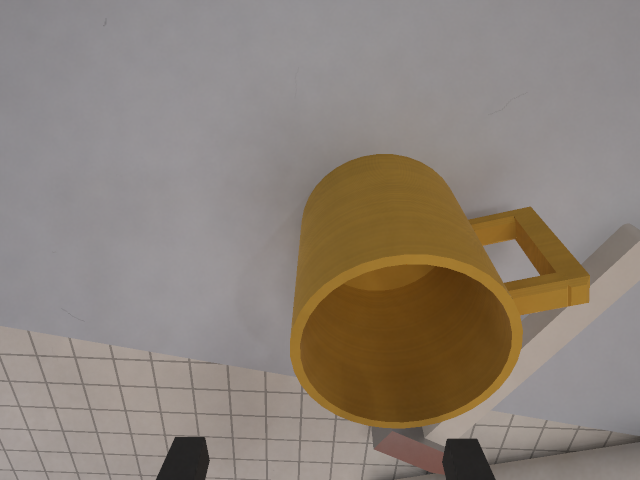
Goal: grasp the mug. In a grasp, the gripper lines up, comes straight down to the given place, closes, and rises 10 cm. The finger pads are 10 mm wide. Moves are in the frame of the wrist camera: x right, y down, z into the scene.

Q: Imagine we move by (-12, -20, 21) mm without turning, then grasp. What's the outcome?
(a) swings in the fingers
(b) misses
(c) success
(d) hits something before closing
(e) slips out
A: b

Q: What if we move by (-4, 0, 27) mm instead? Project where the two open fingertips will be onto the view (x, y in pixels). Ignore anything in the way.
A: (215, 412) and (410, 414)

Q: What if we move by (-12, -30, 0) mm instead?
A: (164, 340) and (401, 341)
